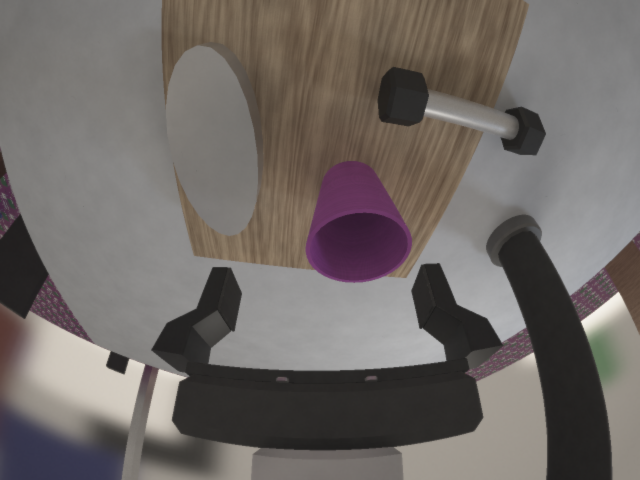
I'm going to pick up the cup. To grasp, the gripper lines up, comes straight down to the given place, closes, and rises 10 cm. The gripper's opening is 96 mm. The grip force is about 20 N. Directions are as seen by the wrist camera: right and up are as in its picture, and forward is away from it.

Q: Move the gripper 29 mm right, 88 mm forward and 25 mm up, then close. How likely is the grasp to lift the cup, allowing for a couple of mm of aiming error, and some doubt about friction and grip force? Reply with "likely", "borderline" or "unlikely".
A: likely

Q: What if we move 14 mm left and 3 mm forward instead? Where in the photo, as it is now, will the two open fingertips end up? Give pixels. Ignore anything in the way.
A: [214, 279] and [389, 278]

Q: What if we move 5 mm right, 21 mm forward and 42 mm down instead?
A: [258, 340] and [408, 337]

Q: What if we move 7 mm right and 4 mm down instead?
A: [249, 288] and [427, 284]

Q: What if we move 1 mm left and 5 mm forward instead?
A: [238, 279] and [411, 276]

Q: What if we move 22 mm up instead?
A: [236, 240] and [416, 236]

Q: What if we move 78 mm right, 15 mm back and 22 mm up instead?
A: [390, 240] and [540, 237]

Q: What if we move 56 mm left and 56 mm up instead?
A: [153, 183] and [310, 171]

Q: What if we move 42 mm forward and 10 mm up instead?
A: [254, 258] and [395, 255]
